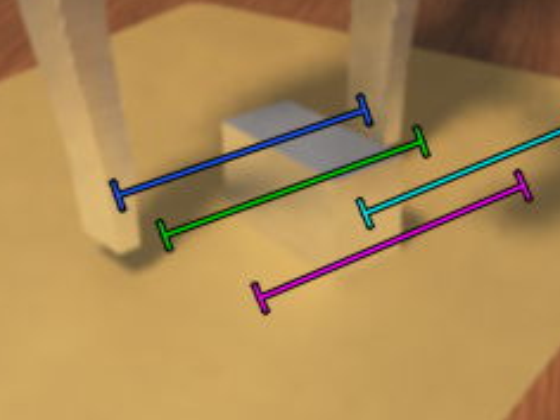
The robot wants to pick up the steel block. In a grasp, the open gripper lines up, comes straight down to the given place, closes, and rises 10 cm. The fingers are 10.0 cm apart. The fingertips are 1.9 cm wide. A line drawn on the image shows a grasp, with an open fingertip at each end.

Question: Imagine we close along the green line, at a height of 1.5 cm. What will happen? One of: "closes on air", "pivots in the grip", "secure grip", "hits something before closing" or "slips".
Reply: secure grip
